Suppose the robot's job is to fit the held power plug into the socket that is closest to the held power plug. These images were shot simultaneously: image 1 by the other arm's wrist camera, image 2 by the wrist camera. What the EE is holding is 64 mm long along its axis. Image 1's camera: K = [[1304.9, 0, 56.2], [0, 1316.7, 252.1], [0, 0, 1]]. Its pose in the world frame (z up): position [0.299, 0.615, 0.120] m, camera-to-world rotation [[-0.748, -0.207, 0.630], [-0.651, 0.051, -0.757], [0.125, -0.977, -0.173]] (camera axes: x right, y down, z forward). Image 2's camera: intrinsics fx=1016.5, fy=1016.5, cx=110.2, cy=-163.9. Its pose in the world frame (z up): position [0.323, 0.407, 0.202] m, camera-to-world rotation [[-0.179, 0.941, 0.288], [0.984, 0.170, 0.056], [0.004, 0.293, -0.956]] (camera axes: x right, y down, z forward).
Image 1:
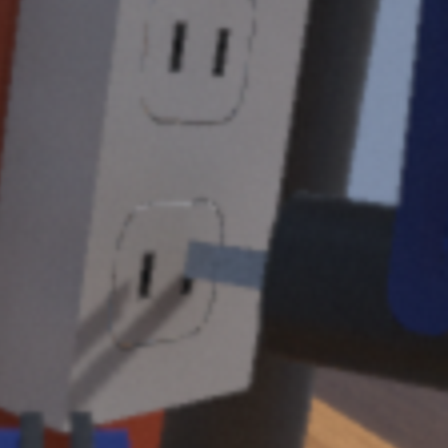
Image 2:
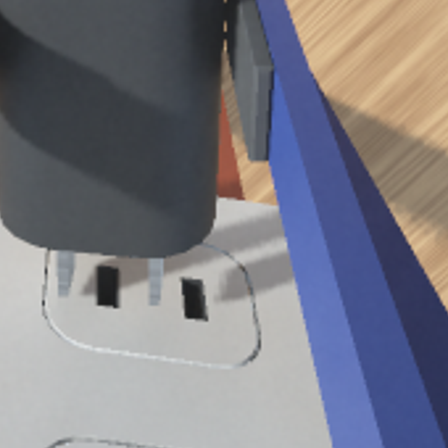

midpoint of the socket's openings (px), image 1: (168, 273)
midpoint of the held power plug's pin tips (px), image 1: (201, 259)
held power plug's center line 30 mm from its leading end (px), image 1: (368, 287)
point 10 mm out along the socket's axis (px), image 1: (216, 286)
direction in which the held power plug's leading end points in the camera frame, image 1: [-0.86, -0.15, 0.49]
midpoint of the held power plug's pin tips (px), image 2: (111, 286)
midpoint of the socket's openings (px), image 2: (151, 292)
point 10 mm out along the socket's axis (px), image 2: (164, 235)
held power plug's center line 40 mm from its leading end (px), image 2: (111, 38)
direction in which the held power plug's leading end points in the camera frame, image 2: [0.00, 0.94, 0.34]
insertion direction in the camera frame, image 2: [-0.18, 0.94, 0.29]
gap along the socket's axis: 2.2 mm
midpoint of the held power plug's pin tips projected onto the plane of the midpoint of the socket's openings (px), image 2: (108, 298)
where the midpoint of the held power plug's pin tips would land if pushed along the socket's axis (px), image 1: (191, 257)

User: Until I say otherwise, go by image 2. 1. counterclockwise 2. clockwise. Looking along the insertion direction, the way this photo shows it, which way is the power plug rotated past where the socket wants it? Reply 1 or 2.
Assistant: 2

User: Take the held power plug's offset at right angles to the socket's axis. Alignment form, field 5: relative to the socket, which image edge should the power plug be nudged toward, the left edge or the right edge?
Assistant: Right edge

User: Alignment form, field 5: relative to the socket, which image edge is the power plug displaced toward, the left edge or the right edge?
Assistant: Left edge

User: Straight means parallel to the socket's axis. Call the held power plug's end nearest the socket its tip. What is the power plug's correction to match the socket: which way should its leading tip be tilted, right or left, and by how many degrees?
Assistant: Left, 10 degrees

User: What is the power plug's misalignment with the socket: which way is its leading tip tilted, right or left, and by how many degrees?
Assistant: Right, 10 degrees

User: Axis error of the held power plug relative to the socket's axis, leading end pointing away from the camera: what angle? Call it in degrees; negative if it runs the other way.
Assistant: +5

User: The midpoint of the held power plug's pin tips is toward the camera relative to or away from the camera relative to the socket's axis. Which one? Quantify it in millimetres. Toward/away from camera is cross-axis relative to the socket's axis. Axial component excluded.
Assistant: toward, 3.6 mm

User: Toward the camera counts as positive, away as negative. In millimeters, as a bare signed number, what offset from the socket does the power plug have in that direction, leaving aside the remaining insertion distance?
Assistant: 3.6
